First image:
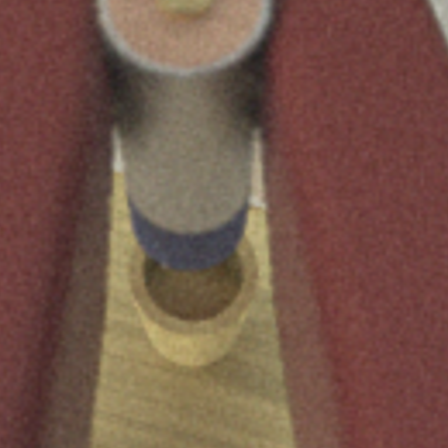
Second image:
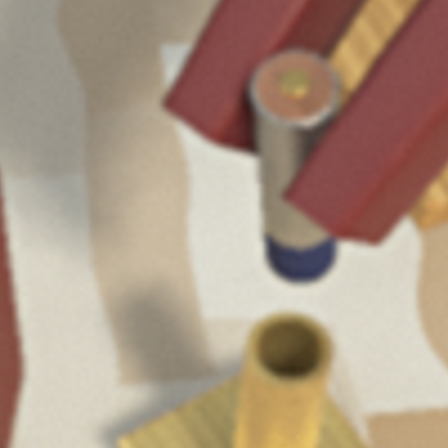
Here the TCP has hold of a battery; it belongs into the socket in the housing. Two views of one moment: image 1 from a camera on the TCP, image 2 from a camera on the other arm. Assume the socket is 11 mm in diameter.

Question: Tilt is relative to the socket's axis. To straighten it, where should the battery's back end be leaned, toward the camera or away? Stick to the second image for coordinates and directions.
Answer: It should be leaned away from the camera.
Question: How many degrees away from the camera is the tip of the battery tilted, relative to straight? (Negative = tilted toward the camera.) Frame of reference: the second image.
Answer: 6.9°
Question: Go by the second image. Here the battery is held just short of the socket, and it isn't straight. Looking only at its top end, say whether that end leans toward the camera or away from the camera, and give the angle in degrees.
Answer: Toward the camera, 6.9°
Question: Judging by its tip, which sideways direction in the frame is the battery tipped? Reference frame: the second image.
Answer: Right
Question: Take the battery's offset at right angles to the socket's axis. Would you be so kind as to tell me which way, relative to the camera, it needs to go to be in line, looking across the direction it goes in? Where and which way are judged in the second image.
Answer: Away from the camera
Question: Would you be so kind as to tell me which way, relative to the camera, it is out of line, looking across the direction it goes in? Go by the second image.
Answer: Toward the camera
